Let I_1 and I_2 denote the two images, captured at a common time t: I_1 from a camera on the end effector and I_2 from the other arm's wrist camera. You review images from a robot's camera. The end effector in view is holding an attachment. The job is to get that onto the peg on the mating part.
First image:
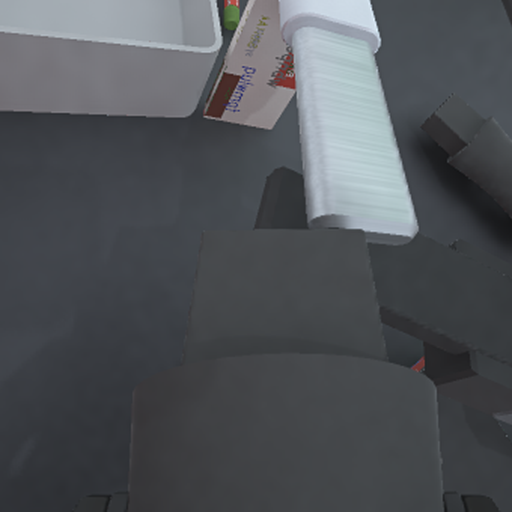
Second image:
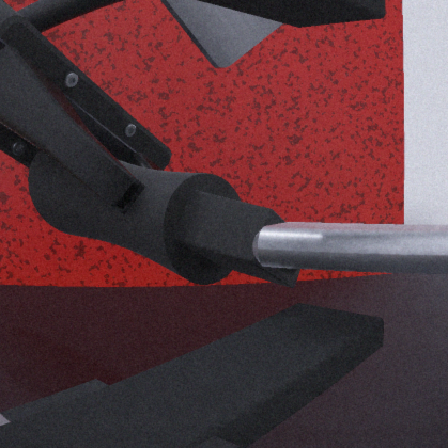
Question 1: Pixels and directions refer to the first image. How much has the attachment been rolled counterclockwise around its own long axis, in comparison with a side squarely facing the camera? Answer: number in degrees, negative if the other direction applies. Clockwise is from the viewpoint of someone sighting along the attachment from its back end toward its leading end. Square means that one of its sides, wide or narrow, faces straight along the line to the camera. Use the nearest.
0
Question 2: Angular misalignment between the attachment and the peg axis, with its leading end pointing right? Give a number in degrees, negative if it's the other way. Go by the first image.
1
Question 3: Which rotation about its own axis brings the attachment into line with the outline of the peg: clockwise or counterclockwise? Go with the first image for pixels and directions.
Clockwise
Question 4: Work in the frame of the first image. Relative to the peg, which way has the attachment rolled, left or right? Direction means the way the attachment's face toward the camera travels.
Left
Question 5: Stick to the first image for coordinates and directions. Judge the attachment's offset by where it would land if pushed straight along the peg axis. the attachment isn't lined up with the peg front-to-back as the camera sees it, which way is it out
forward, toward the camera
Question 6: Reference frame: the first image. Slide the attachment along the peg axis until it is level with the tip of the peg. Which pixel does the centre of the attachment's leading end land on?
(282, 236)
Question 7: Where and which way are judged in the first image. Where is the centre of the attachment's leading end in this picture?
(283, 250)
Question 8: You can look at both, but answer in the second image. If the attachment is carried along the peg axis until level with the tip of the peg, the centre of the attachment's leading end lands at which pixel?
(293, 252)
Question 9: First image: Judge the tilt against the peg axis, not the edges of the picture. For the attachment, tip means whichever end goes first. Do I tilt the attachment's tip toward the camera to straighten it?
Yes.
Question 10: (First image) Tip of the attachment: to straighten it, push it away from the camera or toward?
Toward
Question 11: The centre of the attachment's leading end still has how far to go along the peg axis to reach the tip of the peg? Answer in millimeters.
2.5 mm
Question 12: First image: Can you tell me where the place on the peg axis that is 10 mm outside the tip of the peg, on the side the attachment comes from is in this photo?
(376, 294)
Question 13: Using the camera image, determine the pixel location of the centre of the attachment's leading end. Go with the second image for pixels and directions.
(283, 252)
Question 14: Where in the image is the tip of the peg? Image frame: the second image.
(270, 242)
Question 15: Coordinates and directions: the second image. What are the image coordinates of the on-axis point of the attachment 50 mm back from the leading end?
(130, 207)
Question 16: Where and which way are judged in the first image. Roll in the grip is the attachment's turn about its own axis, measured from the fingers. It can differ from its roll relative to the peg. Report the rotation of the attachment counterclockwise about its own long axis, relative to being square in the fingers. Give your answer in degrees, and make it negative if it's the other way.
0
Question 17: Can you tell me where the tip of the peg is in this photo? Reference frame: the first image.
(366, 236)
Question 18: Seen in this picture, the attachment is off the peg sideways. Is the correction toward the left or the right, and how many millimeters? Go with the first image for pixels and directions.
Toward the right, 15.4 mm
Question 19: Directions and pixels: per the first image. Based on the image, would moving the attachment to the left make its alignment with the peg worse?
Yes
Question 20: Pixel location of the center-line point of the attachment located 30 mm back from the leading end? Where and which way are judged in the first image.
(285, 476)
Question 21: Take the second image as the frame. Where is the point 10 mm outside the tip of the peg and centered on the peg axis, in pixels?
(228, 239)
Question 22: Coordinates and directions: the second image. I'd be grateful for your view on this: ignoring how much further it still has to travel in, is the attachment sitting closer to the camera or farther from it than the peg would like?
farther
